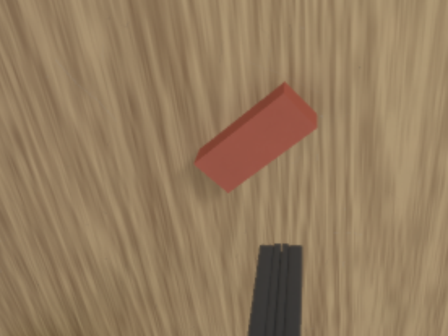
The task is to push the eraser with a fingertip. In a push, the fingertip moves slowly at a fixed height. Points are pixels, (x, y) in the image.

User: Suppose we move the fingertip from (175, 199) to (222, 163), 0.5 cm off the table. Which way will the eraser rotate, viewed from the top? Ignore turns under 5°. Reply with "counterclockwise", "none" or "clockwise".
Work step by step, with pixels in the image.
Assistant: In the image, it goes mostly right.
The center of mass is at (255, 139).
The push's line passes through the center of mass.
Pushing right, through the center of mass, slides it with almost no turn.
Answer: none
